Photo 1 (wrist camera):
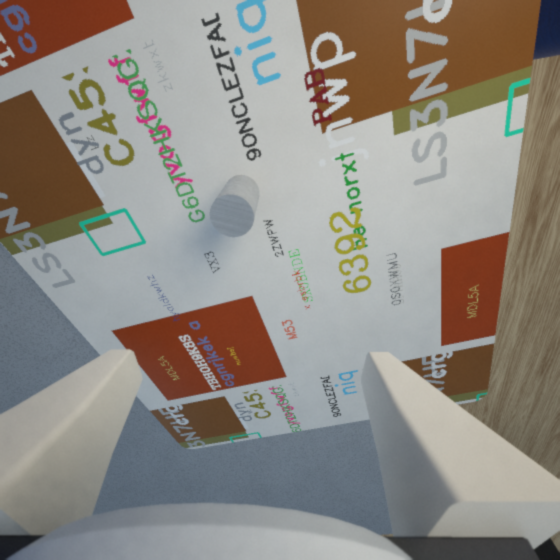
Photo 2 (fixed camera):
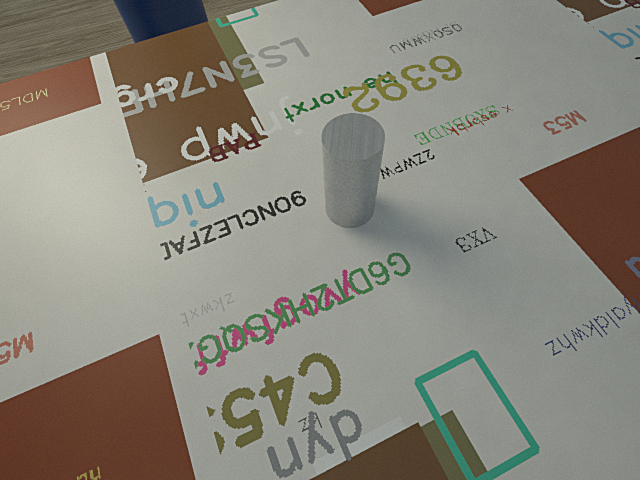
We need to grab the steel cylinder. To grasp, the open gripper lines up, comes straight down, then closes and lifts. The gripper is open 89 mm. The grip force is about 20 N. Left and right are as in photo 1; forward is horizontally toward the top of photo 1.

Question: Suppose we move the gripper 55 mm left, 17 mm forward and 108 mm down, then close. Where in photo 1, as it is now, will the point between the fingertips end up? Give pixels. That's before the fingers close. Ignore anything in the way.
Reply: (182, 225)

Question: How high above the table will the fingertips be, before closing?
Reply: 37 mm

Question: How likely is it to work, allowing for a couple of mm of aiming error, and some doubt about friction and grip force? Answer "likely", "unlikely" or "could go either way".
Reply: unlikely
